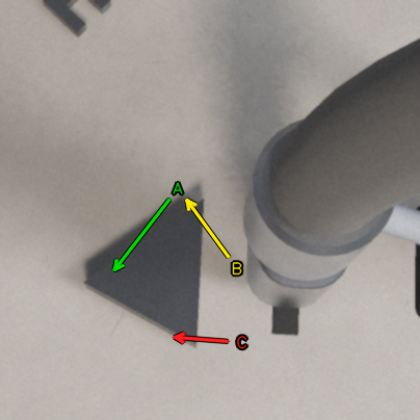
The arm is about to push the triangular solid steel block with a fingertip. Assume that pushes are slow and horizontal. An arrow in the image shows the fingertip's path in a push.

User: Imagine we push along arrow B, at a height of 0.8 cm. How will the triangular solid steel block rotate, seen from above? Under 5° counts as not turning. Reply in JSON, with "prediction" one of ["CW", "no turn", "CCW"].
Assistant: {"prediction": "CCW"}

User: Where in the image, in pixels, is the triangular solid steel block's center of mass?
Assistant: (161, 277)
